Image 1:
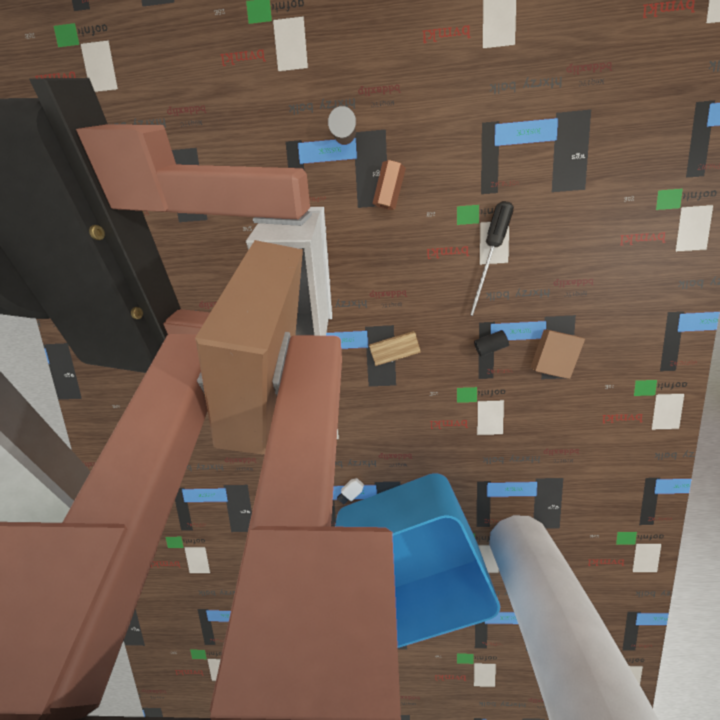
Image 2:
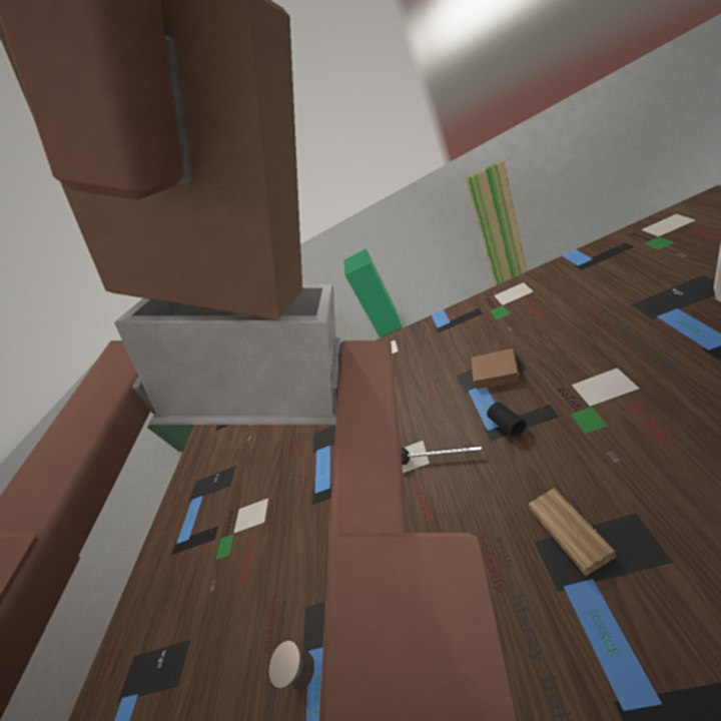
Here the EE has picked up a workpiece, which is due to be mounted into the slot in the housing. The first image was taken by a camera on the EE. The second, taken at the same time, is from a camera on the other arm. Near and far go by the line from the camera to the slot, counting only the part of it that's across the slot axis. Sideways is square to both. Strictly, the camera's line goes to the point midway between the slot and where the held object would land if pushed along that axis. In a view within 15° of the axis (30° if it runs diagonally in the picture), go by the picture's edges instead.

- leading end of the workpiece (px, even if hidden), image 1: (277, 298)
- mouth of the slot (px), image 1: (289, 305)
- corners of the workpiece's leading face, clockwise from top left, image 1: (258, 241), (300, 250), (292, 343), (258, 338)
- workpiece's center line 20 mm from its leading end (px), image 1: (262, 337)
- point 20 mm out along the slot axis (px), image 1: (278, 339)
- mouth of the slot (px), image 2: (234, 300)
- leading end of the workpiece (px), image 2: (208, 293)
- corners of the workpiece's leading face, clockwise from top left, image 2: (112, 293), (152, 271), (298, 293), (276, 319)
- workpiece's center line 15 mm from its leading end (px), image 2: (192, 221)
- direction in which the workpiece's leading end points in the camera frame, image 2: [-0.06, 0.80, 0.60]
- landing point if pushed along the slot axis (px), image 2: (212, 306)
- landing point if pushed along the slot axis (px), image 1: (279, 294)

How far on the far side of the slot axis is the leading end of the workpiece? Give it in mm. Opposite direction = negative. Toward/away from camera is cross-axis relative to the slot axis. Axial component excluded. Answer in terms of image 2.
-1

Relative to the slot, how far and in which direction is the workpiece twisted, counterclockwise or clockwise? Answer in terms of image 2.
It's twisted 12° clockwise.

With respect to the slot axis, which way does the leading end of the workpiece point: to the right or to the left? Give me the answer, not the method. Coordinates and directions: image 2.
left

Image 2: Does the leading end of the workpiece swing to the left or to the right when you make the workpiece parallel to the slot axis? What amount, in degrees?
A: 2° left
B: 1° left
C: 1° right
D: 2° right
D

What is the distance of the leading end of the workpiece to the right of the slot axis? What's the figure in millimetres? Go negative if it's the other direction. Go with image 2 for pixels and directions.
-5

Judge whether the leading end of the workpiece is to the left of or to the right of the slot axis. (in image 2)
left

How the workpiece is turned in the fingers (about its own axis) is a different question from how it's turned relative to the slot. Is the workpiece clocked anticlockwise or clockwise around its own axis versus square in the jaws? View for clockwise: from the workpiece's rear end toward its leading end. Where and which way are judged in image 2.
clockwise

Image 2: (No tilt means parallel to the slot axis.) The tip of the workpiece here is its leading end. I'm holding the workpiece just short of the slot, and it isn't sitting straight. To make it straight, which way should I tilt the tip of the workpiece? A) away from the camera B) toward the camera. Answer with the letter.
B

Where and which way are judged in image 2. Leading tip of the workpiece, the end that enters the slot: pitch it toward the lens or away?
Toward the lens
